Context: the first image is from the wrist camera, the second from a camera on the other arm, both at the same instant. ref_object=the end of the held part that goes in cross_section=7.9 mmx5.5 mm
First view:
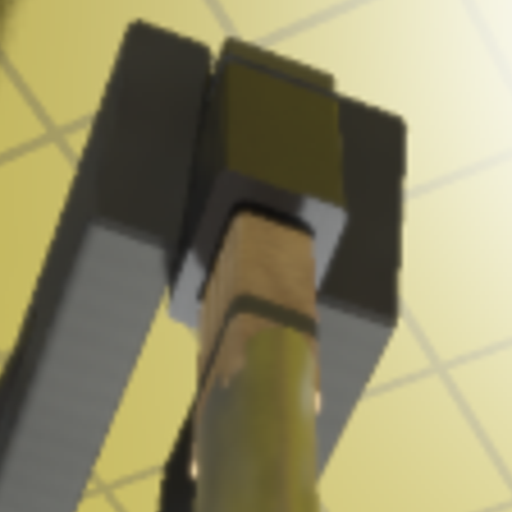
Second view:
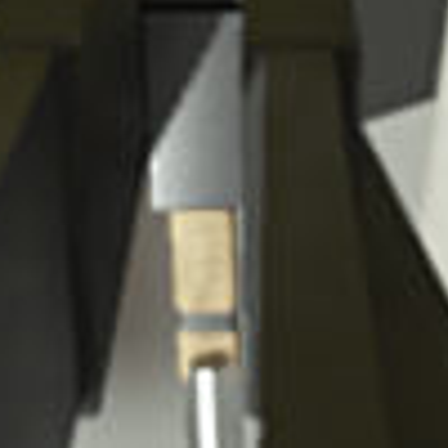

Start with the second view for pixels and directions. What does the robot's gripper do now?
It's lined up and straight, so push it straight in.
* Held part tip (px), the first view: x=256, y=276
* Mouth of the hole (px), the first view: x=255, y=265
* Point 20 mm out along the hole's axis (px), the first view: x=255, y=410
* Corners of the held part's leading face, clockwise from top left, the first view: x=237, y=208, x=318, y=236, x=274, y=343, x=195, y=316
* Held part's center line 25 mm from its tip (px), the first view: x=255, y=465
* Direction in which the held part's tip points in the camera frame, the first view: [0.00, -0.59, 0.80]
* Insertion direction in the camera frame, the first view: [0.00, -0.60, 0.80]
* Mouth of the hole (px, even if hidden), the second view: x=203, y=168
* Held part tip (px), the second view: x=204, y=184
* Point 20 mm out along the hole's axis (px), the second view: x=210, y=330
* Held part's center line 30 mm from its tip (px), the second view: x=214, y=411
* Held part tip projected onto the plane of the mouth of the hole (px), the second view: x=203, y=167
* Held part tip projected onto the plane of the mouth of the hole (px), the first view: x=256, y=264
